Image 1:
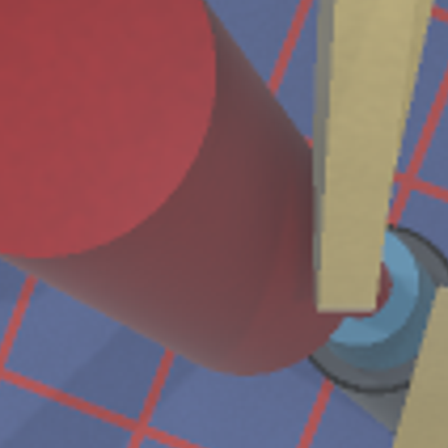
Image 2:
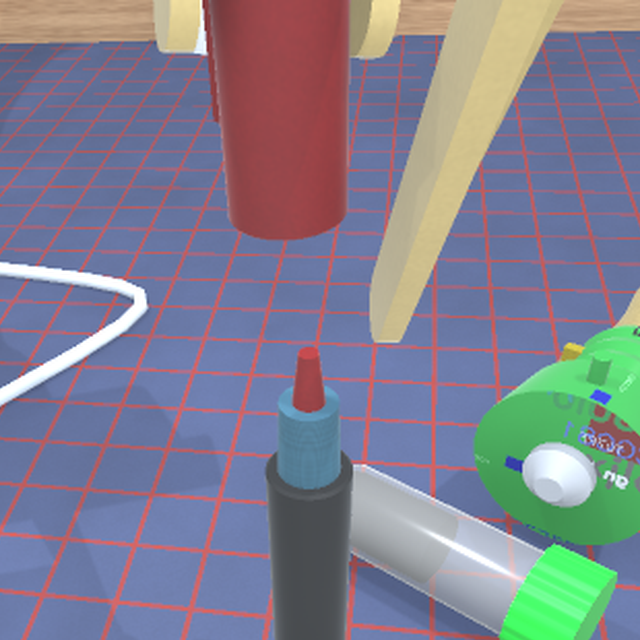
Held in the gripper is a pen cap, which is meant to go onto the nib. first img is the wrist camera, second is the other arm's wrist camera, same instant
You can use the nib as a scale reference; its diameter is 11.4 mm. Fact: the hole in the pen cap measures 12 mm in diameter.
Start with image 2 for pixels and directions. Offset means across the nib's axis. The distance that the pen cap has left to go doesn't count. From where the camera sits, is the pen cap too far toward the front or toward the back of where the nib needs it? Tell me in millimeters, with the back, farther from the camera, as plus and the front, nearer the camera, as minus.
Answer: -4.2 mm
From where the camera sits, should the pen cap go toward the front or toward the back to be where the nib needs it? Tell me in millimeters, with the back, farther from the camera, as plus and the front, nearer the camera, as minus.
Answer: +4.2 mm
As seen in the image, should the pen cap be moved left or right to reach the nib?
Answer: Right
